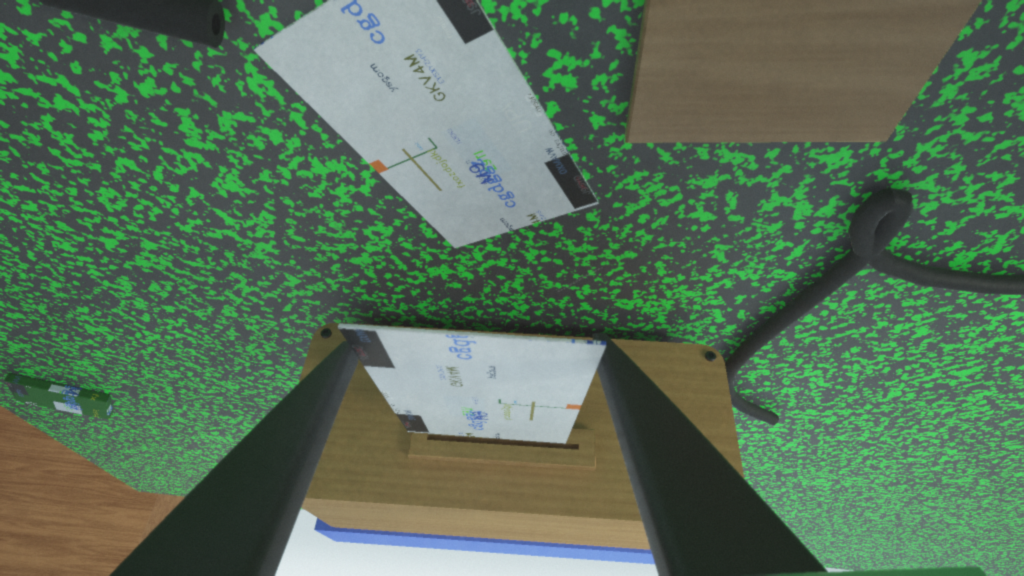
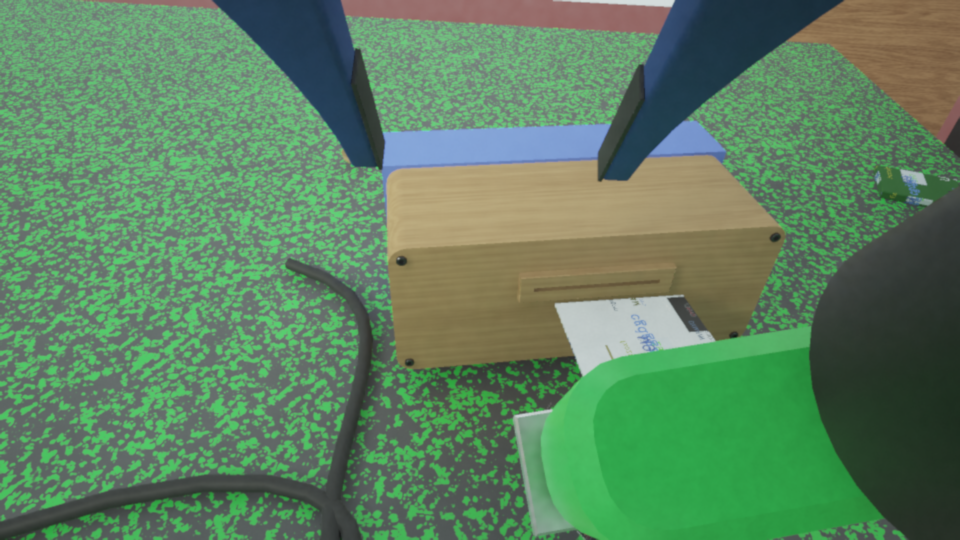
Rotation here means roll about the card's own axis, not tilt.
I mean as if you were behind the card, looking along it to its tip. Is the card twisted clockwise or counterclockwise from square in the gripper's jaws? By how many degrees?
Clockwise, 6 degrees

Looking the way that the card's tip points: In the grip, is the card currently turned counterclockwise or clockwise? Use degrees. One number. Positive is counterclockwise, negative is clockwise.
-6

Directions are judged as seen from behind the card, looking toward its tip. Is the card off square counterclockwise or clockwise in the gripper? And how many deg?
Clockwise, 6 degrees

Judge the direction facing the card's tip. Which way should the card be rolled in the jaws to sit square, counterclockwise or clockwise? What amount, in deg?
Clockwise, 6 degrees
